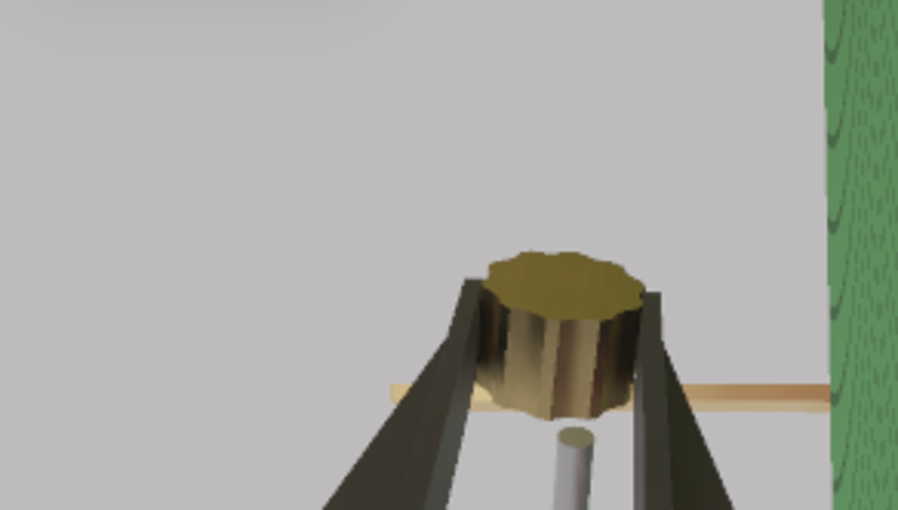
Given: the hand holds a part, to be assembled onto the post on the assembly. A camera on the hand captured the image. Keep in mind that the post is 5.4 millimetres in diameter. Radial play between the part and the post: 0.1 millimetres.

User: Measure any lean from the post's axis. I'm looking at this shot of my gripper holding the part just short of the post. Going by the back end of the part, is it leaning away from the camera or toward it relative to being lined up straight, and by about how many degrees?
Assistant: Away from the camera, 4°
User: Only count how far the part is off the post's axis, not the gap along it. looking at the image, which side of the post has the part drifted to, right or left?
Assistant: left
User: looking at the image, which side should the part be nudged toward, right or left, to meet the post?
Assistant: right
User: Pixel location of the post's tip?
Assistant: (576, 436)
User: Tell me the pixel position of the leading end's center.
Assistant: (554, 380)
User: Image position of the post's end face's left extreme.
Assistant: (557, 435)
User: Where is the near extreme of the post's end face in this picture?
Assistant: (575, 447)
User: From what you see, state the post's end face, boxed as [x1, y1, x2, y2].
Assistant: [557, 426, 594, 447]
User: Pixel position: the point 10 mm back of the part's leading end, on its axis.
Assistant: (561, 316)
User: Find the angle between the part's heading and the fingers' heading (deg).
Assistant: 88
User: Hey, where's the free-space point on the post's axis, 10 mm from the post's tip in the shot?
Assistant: (580, 378)
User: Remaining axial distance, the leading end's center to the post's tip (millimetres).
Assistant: 9.7 mm
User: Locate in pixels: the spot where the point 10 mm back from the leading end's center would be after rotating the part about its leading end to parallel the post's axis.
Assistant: (558, 318)
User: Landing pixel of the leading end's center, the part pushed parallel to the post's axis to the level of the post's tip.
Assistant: (550, 437)
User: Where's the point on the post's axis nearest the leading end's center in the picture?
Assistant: (580, 379)
